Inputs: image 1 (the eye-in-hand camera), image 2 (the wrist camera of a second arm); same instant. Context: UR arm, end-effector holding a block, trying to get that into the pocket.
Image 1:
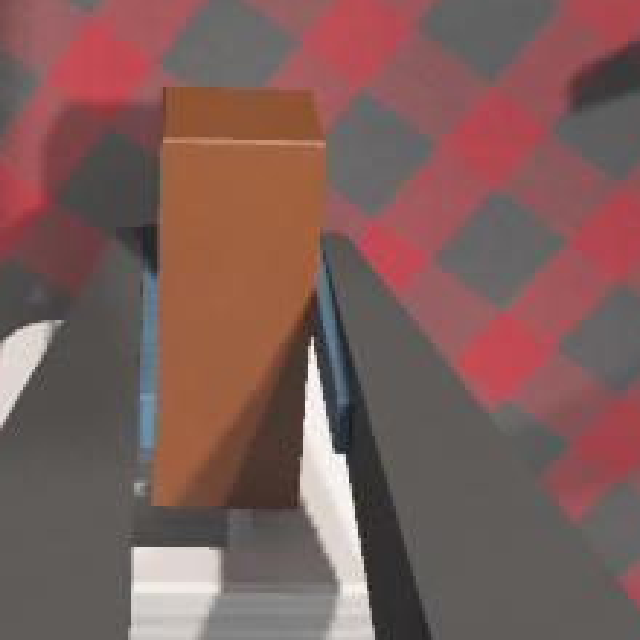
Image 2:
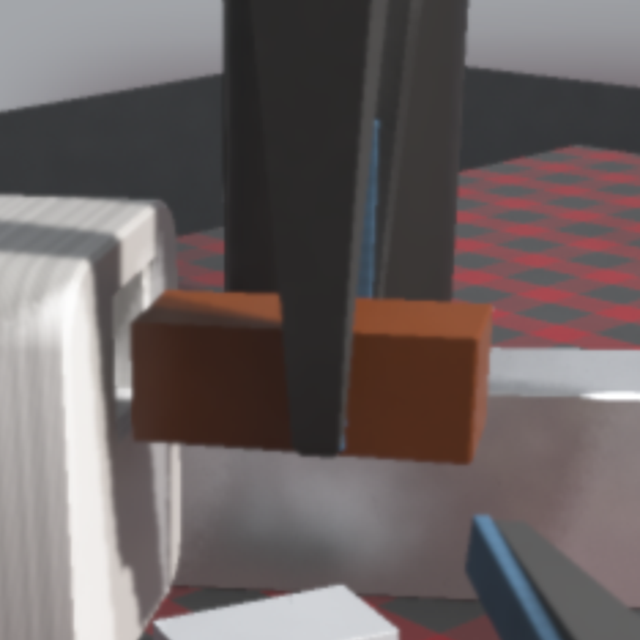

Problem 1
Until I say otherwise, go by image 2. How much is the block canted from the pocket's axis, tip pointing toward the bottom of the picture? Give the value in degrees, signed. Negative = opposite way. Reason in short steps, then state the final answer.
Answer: Tip at (147, 364)
30 mm back along its center line: (361, 376)
If it were straight, that would be at (361, 376)
The difference has a component of 0.0 px toward the top of the picture
At about 7.47 px/mm, that's 0.0 / 7.47 = 0.0 mm
Its back end leans asin(0.0 / 30) = 0° that way
=> 0
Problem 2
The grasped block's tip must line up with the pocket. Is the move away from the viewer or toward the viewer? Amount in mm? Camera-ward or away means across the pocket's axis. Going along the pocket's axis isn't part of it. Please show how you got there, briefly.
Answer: Image 2: tip at (147, 364), pocket at (137, 349)
Image 1: tip at (222, 470), pocket at (160, 493)
Let g be the gap along the axis, d the offset away from image 2's camera, and s the offset downward in image 2
s ≈ 2.1 mm
In image 2 it looks 1.6 mm out along the axis: 0.96 g + 0.27 d = 1.6
In image 1 it looks 7.4 mm across the axis (right is positive): -0.96 d + 0.29 s = 7.4
Solving: g = 3.7 mm, d = -7.1 mm
=> Away, 7.1 mm
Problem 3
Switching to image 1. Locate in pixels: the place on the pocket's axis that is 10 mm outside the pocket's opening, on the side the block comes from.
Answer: (162, 424)
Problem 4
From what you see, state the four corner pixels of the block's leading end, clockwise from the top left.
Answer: (156, 433), (284, 436), (293, 510), (155, 507)
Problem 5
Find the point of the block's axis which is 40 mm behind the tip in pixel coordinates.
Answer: (237, 164)
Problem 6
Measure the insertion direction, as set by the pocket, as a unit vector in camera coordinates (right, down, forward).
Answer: [-0.03, 0.89, 0.45]
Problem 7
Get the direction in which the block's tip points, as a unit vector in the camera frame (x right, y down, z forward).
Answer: [-0.03, 0.89, 0.45]
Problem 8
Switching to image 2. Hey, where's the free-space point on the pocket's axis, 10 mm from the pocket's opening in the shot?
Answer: (204, 352)
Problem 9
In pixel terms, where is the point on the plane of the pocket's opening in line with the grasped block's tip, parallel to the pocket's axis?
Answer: (122, 362)
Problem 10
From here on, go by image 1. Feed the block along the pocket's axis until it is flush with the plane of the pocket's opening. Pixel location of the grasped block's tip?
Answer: (221, 495)
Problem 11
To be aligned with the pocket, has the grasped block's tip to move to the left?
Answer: Yes
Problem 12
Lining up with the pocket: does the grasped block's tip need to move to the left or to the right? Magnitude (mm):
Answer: Left, 7.4 mm
